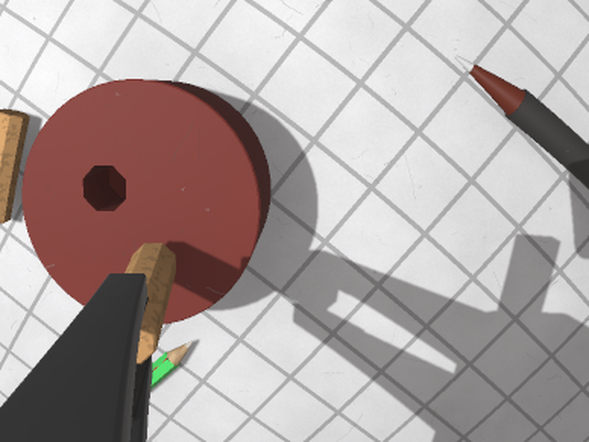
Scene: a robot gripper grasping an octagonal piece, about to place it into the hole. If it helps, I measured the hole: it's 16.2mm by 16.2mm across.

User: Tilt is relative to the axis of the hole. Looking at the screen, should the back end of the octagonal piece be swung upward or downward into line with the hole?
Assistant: upward
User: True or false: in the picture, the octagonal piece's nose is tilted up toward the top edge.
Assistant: True
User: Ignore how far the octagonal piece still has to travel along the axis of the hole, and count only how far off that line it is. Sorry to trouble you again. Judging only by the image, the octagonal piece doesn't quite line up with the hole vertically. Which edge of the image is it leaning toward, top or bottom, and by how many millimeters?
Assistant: Bottom, 23.1 mm
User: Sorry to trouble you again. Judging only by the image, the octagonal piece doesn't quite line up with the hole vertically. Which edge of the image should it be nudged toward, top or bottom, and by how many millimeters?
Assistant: Top, 23.1 mm
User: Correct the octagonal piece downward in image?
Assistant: No
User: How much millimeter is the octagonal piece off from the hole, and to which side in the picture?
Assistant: 20.3 mm to the right
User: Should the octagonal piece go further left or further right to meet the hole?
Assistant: left
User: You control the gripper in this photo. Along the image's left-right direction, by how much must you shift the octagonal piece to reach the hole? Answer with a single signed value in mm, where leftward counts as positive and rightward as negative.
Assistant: +20.3 mm
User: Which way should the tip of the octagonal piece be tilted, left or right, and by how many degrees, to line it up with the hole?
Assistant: Right, 9 degrees
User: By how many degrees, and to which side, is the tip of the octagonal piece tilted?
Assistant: 9° to the left
